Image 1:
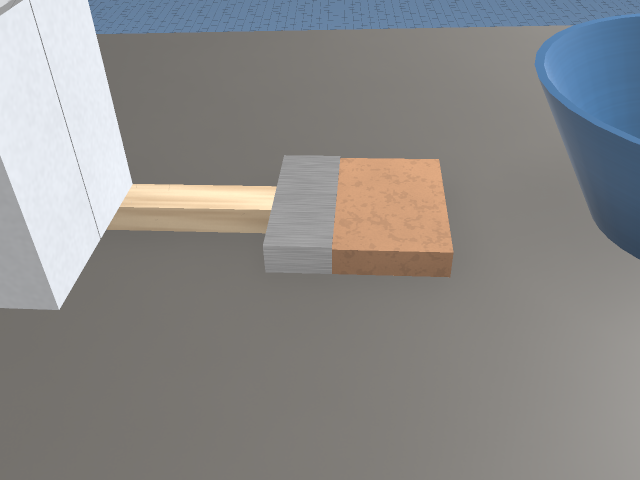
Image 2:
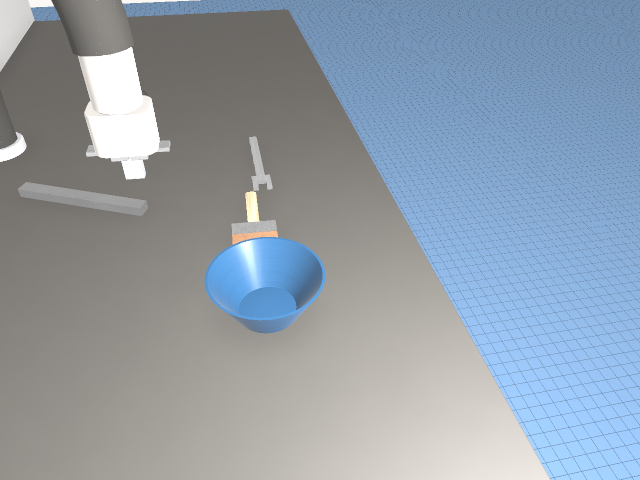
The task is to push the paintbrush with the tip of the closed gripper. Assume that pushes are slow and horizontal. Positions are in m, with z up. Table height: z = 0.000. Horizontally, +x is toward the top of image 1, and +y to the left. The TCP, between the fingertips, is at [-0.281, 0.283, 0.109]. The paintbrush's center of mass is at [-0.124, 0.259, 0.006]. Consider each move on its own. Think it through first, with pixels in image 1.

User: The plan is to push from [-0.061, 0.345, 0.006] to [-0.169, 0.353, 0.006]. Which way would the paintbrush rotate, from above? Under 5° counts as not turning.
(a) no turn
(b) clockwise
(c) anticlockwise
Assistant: Center of mass: [302, 209]
Path: [135, 143] to [46, 285]
Looking along the push, its line passes 0.090 m right of the center of mass.
Pushing on the right turns it counterclockwise.
Answer: c

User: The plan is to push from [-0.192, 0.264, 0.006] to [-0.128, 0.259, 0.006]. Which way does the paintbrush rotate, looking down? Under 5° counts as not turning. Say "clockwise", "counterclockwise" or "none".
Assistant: Center of mass: [302, 209]
Path: [284, 324] to [302, 215]
The line of the push goes through the center of mass.
That leaves almost no lever to turn it.
Answer: none
